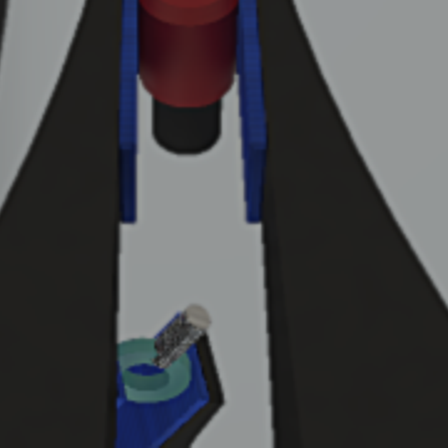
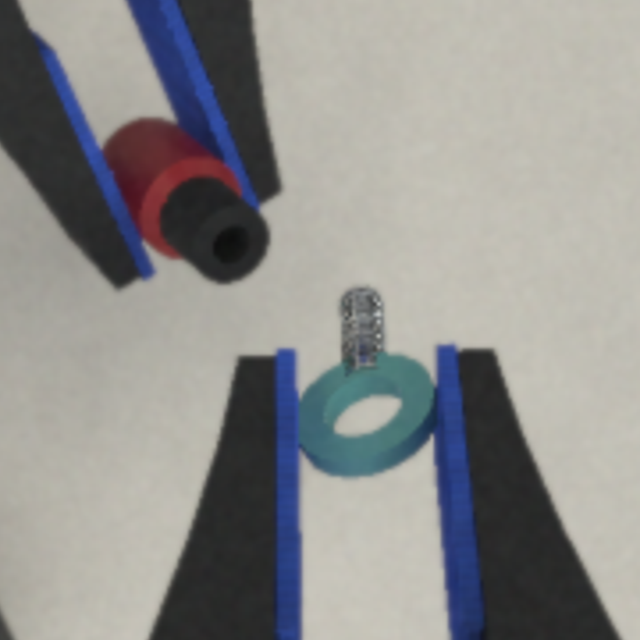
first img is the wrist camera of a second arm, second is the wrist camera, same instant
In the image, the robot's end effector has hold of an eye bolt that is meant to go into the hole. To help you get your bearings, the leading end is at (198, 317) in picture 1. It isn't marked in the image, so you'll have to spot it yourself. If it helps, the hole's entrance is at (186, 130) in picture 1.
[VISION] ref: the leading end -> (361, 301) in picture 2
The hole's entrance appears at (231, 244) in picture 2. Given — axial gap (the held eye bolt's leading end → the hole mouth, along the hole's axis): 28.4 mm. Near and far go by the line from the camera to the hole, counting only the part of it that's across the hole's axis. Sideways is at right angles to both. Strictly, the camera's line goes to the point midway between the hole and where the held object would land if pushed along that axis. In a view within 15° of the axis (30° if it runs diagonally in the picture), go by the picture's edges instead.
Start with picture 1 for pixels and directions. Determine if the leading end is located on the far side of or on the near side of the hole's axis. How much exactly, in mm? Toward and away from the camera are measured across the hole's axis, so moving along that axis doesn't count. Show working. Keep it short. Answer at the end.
Picture 1: leading end at (198, 317), hole at (186, 130)
Picture 2: leading end at (361, 301), hole at (231, 244)
Let g be the gap along the axis, d the offset away from picture 1's camera, and s the offset to the right in picture 1
s ≈ 2.1 mm
In picture 1 it looks 24.3 mm out along the axis: 0.7 g - 0.72 d + 0.01 s = 24.3
In picture 2 it looks 12.0 mm out along the axis: 0.57 g + 0.78 d + 0.26 s = 12.0
Solving: g = 28.4 mm, d = -6.1 mm
Answer: Near side, 6.1 mm
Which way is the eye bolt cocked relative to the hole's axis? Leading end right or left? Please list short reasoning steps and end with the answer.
Leading end at (198, 317)
10 mm back along its center line: (162, 353)
If it were straight, that would be at (197, 363)
The difference has a component of 35.9 px left
At about 7.32 px/mm, that's 35.9 / 7.32 = 4.9 mm
Its back end leans asin(4.9 / 10) = 29° that way, so its leading end points right
Answer: Right
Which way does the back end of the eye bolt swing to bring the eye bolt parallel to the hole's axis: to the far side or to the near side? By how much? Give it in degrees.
Near side, 3°
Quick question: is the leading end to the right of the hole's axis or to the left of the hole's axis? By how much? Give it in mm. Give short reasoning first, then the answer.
Leading end at (198, 317), hole at (186, 130)
Gap along the axis ≈ 28.4 mm
Pushed straight in, it lands at (202, 168)
Its miss has a component of 17.0 px right
Scale that way ≈ 8.12 px/mm
Offset = 17.0 / 8.12 = 2.1 mm
Answer: Right, 2.1 mm
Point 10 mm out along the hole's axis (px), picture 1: (185, 185)
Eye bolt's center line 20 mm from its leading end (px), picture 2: (369, 461)
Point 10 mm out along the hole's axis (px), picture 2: (275, 284)
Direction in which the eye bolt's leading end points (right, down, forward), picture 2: [-0.04, -0.62, 0.79]
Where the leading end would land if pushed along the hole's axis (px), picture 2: (225, 186)
